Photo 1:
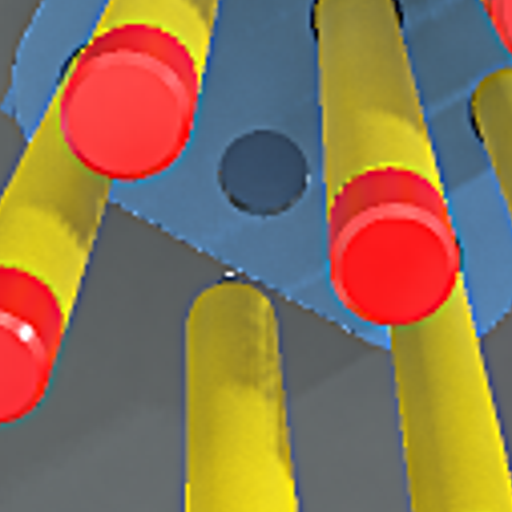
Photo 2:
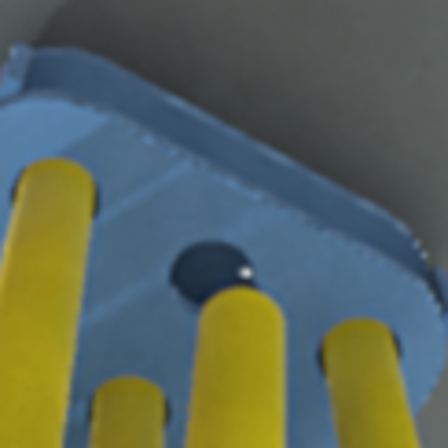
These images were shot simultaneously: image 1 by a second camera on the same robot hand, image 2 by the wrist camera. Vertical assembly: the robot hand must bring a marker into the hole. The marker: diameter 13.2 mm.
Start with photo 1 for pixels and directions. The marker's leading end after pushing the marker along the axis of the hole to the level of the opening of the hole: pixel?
[233, 233]

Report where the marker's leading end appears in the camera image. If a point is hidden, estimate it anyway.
[229, 276]

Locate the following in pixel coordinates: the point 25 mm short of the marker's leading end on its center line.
[232, 336]

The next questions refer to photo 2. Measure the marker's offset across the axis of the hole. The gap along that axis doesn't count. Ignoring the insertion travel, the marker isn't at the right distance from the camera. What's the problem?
It's too close to the camera.

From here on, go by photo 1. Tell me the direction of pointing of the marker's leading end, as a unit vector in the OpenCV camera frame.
[-0.04, -0.37, 0.93]

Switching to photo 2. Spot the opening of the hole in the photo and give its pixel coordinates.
[211, 279]

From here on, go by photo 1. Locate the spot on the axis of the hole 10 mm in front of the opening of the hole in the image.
[262, 191]

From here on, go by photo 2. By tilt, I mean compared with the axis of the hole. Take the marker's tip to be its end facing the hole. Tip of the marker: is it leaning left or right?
Right.

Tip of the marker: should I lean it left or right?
Left.

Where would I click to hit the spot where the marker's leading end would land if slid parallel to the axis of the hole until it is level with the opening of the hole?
[240, 223]

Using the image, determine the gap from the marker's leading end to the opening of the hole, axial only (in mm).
20.8

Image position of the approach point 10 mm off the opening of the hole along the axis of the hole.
[212, 303]

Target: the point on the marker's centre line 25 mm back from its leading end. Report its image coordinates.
[240, 342]

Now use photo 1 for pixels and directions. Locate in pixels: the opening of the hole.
[263, 173]

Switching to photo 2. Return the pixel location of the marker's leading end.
[244, 272]

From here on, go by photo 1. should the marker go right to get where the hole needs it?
yes

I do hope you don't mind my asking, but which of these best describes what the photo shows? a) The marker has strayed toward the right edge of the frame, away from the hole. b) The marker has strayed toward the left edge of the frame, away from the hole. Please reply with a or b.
b
